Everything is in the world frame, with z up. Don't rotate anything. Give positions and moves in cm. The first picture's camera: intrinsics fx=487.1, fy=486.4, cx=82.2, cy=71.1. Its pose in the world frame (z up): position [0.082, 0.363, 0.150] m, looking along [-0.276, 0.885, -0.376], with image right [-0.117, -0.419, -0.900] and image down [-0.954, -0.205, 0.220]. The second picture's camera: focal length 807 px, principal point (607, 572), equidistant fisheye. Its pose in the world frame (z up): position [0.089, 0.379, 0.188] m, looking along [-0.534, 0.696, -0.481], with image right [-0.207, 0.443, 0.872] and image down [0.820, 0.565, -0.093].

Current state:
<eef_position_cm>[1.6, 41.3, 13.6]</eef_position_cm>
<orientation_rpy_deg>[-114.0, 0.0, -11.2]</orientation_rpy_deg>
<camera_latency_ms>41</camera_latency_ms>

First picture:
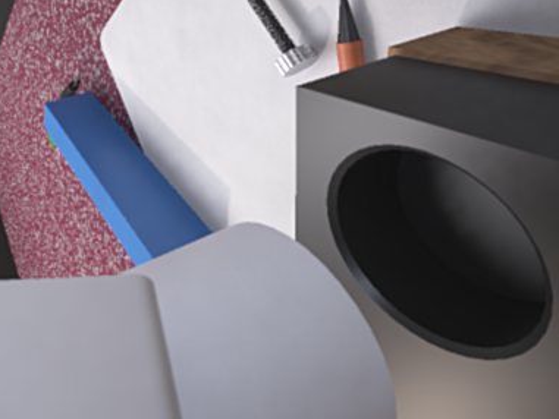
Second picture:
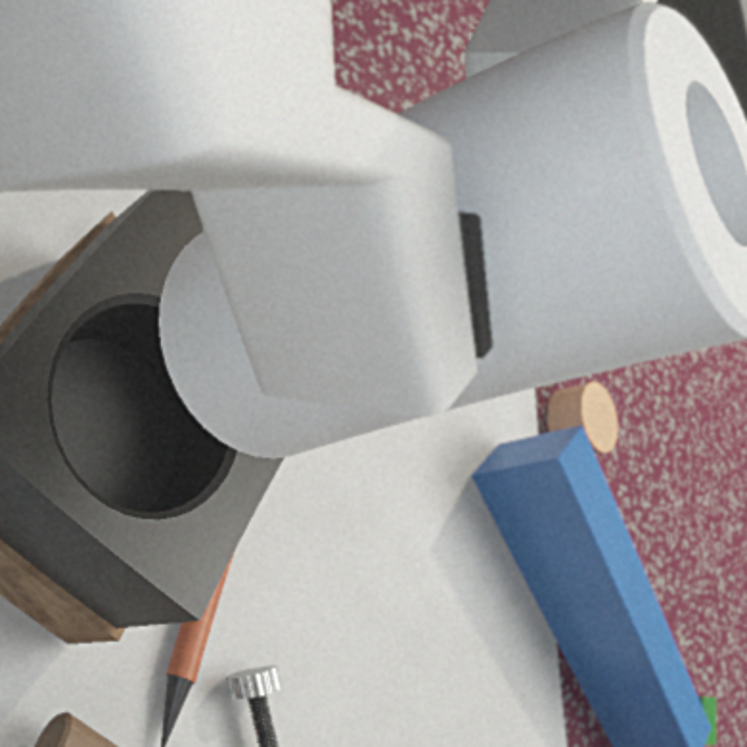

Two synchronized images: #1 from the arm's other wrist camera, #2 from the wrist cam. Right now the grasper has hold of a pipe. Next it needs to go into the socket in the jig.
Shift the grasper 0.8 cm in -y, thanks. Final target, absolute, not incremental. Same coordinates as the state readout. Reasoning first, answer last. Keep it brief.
Now at [1.6, 41.3, 13.6]
Move by [0.0, -0.8, 0.0]
x: 1.6 + 0.0 = 1.6
y: 41.3 - 0.8 = 40.5
z: 13.6 + 0.0 = 13.6
Answer: [1.6, 40.5, 13.6]
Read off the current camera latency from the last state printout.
41 ms
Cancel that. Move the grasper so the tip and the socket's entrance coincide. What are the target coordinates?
[1.6, 41.4, 10.1]
